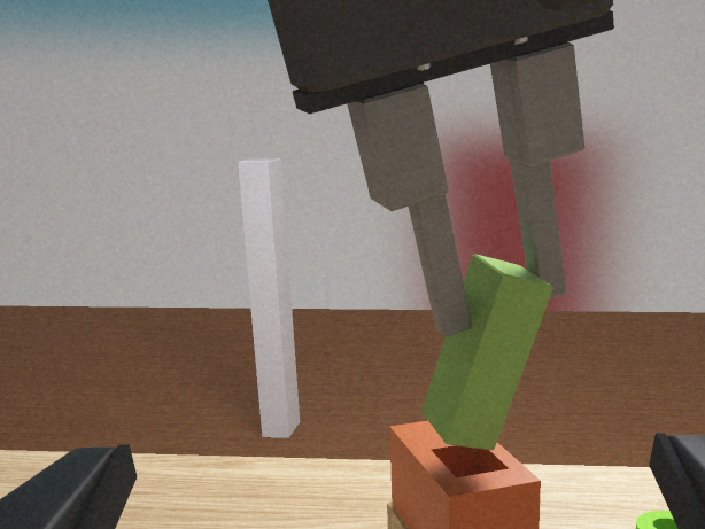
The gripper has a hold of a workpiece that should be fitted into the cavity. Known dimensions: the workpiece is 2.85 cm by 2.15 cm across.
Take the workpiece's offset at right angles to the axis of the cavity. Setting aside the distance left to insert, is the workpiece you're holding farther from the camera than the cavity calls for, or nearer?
Nearer

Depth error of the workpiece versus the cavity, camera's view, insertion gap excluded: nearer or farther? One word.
nearer

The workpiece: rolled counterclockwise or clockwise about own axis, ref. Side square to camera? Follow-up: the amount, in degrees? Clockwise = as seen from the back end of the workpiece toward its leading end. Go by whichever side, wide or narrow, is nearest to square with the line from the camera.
30 deg counterclockwise

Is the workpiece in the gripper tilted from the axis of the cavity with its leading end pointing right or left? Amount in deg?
18 deg left

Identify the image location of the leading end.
(456, 431)

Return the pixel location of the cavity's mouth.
(468, 458)

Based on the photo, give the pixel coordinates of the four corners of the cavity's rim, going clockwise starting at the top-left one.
(430, 449), (480, 441), (509, 468), (456, 477)

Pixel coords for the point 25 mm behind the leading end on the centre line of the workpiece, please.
(475, 375)

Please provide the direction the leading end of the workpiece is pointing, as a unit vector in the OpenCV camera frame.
[-0.30, 0.90, 0.31]

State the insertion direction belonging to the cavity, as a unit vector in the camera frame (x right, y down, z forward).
[0.01, 0.95, 0.32]

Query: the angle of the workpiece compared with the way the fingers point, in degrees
31

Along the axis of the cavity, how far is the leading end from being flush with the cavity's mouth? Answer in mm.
14 mm

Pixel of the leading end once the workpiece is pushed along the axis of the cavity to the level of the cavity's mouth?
(456, 463)

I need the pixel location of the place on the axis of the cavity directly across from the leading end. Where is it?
(468, 427)
